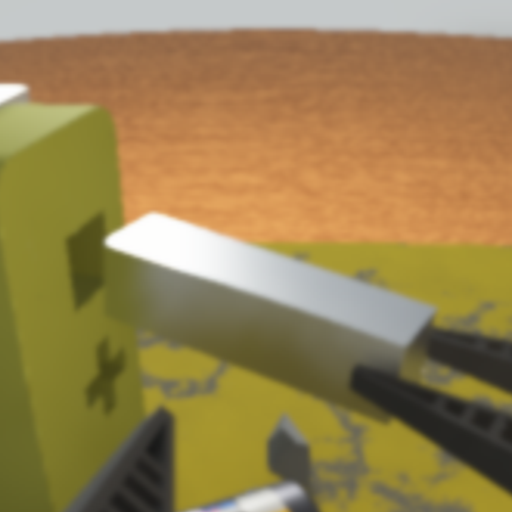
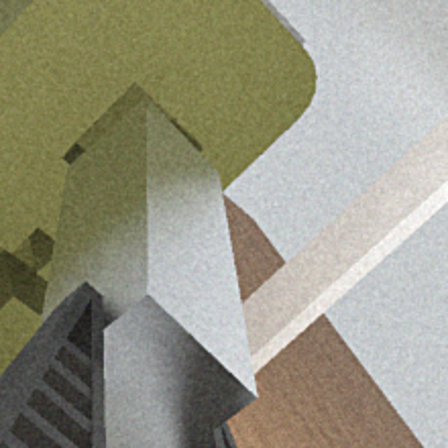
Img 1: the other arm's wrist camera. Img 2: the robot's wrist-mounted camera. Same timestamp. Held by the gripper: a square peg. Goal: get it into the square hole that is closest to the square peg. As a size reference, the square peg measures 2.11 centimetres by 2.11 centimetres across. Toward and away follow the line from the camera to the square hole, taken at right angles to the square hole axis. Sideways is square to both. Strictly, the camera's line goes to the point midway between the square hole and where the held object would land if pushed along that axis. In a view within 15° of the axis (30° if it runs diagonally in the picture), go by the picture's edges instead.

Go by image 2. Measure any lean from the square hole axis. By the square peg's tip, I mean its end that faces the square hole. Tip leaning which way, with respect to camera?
Away from the camera.
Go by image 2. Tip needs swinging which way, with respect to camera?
Toward the camera.
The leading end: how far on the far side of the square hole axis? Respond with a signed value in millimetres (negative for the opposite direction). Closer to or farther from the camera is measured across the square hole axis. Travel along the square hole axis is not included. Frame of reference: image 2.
-2.1
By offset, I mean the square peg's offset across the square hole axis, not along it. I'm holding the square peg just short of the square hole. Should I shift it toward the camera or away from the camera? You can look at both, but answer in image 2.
I should shift it away from the camera.
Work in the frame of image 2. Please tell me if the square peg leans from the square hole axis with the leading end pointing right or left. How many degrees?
right, 9°
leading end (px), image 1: (128, 264)
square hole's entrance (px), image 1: (91, 260)
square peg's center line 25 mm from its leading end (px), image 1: (209, 292)
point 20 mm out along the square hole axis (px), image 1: (158, 268)
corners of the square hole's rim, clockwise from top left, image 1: (66, 240), (105, 209), (113, 278), (76, 313)
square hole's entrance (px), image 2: (134, 154)
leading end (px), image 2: (143, 169)
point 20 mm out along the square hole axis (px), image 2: (153, 195)
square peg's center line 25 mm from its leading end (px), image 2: (143, 221)
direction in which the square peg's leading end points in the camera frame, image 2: [0.00, -0.47, 0.88]
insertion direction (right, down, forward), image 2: [-0.20, -0.50, 0.84]
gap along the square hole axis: 12.3 mm
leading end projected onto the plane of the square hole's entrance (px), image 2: (131, 145)
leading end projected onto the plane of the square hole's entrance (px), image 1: (87, 259)
